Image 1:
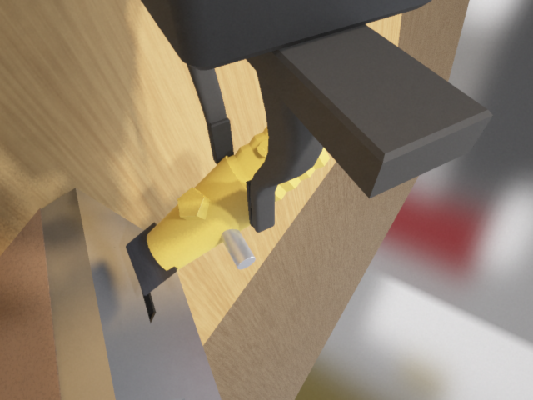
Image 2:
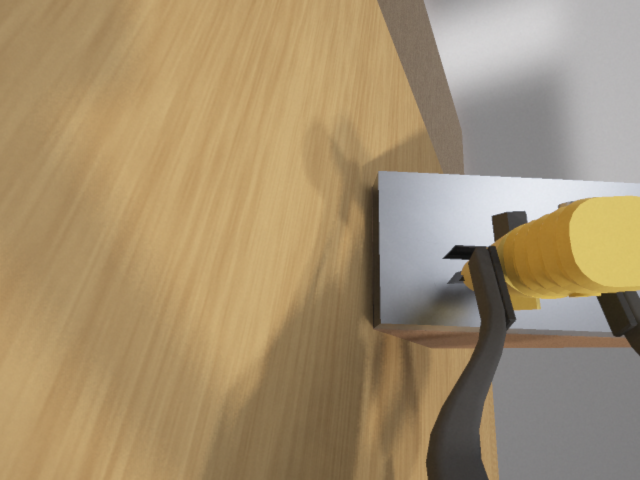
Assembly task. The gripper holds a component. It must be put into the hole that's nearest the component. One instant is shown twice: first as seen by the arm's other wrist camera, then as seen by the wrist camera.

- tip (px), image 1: (138, 271)
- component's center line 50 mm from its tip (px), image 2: (550, 258)
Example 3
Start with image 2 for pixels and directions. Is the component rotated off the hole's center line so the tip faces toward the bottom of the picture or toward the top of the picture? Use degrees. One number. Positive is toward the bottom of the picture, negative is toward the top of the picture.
-8
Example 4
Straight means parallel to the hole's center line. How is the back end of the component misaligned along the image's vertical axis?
Tilted down
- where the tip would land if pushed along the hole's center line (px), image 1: (125, 278)
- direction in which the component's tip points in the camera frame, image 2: [0.00, 0.18, 0.98]
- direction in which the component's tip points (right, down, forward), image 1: [-0.78, 0.61, 0.13]
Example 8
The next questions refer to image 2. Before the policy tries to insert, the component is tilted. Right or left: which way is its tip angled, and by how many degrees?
Right, 3 degrees
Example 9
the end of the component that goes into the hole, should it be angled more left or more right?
left
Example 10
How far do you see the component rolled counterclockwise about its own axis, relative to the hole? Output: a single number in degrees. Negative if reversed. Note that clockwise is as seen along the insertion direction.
4
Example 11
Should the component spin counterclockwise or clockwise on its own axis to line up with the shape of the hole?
clockwise
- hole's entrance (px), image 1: (146, 293)
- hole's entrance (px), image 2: (474, 252)
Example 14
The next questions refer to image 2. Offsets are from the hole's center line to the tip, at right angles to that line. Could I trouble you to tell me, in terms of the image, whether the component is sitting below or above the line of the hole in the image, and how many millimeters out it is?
Below, 11 mm
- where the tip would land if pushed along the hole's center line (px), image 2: (468, 280)
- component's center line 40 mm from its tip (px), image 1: (227, 200)
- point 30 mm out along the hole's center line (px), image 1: (215, 251)
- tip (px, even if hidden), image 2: (474, 277)
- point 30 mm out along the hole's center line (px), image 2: (512, 224)
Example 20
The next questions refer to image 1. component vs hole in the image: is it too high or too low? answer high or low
high
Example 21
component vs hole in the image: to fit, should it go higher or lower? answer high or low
low
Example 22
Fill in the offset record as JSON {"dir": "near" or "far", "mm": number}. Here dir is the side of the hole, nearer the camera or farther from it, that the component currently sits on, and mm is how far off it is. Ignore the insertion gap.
{"dir": "near", "mm": 8}
